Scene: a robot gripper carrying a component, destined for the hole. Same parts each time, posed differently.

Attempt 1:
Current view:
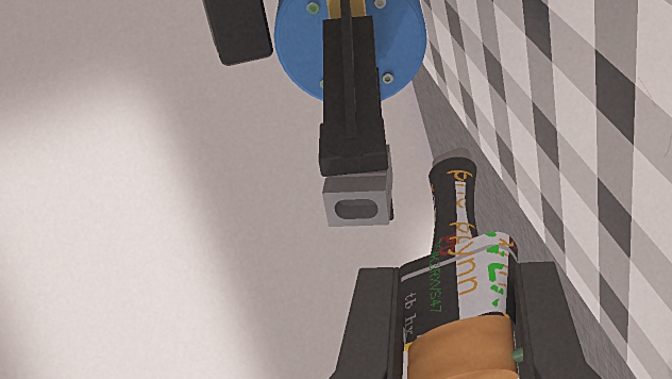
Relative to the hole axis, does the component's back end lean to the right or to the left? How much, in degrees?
0°

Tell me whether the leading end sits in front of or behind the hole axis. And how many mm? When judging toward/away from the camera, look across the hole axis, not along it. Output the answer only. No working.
21 mm in front

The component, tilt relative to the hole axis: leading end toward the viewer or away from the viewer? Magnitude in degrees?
1° toward
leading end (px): (452, 159)
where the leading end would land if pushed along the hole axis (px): (452, 154)
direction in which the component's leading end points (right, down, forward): [-0.02, -0.63, 0.78]

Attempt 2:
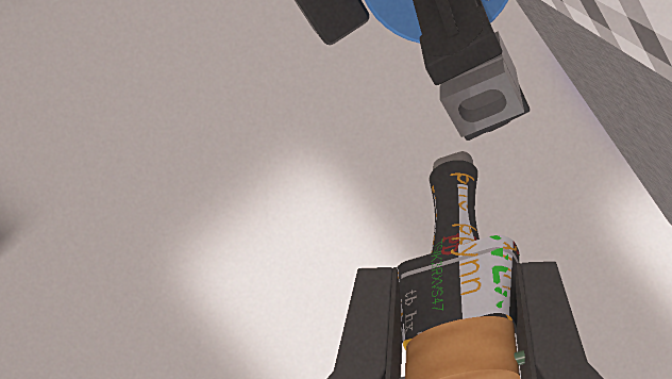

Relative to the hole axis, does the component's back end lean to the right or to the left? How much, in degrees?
0°

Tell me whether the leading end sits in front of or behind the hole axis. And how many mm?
17 mm behind

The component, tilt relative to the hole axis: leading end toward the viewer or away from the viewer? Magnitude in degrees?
0°
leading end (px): (453, 162)
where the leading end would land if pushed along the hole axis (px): (452, 161)
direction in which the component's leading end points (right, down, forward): [-0.02, -0.61, 0.79]

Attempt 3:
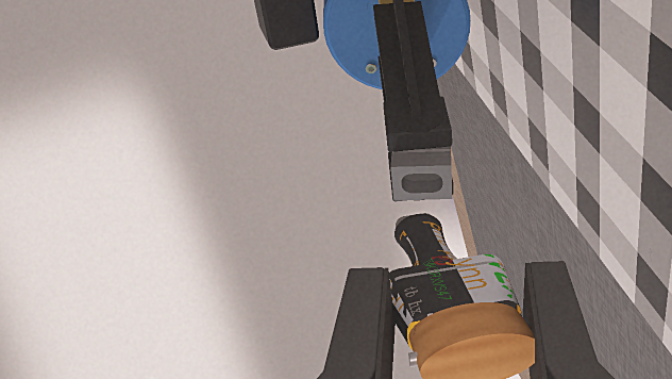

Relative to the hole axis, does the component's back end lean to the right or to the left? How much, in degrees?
11° right

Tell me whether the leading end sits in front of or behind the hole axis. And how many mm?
0 mm

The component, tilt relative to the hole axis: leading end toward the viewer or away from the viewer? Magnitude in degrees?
22° away
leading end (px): (414, 224)
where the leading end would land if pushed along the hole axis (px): (416, 183)
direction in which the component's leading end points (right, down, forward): [-0.22, -0.28, 0.93]

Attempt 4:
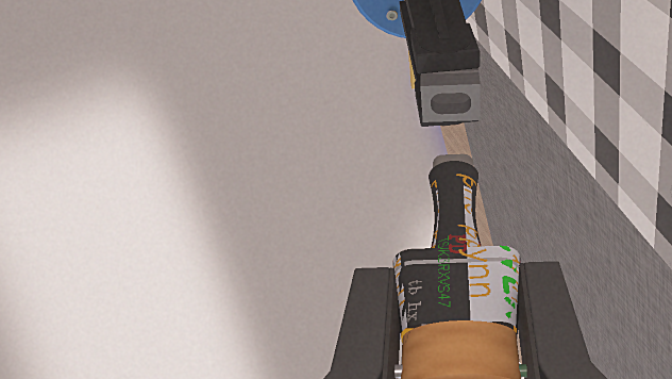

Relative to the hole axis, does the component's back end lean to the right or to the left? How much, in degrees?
0°

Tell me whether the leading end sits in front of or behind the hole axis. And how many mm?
0 mm

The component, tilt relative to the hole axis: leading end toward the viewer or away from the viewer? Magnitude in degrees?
0°
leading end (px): (453, 162)
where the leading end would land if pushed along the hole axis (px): (450, 103)
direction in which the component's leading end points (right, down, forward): [-0.02, -0.61, 0.79]

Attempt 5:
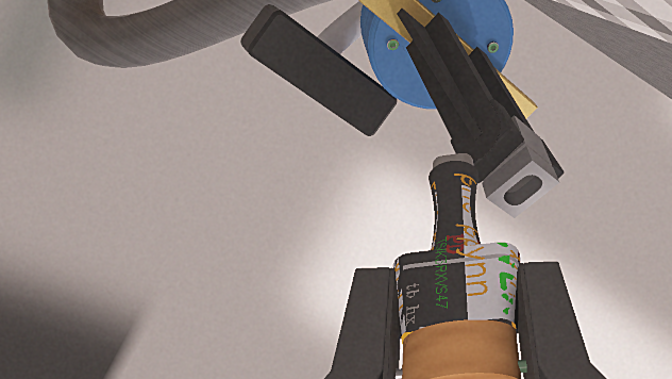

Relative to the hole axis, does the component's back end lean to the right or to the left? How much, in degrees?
7° left

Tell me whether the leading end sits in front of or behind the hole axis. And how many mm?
21 mm in front

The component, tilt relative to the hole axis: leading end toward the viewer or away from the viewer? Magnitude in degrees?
3° away
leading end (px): (453, 162)
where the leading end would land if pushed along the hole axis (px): (450, 154)
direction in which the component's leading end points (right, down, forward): [-0.02, -0.61, 0.79]
